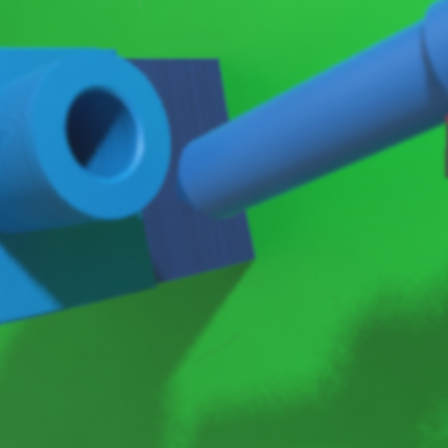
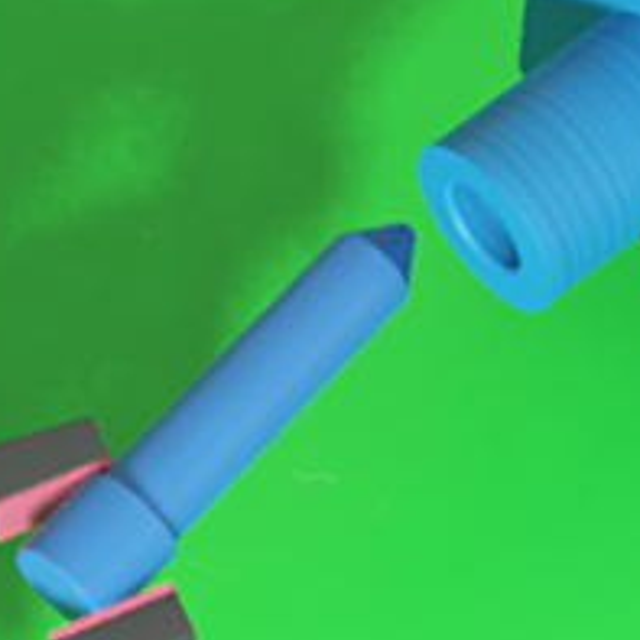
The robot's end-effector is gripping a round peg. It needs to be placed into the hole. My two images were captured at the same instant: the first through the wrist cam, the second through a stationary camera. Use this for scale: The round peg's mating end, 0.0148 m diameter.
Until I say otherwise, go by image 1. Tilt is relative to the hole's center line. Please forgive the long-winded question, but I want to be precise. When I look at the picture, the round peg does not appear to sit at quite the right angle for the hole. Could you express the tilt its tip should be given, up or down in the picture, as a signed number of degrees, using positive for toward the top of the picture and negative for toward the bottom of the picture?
+10°

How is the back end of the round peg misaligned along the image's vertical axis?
Tilted up

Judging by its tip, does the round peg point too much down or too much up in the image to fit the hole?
down

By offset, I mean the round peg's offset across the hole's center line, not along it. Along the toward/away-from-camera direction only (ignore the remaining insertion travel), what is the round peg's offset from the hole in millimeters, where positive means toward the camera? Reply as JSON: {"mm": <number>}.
{"mm": -11.6}

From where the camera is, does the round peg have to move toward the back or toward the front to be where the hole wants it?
front

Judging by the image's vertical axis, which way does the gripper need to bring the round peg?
Up

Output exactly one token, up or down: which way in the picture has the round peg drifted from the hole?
down
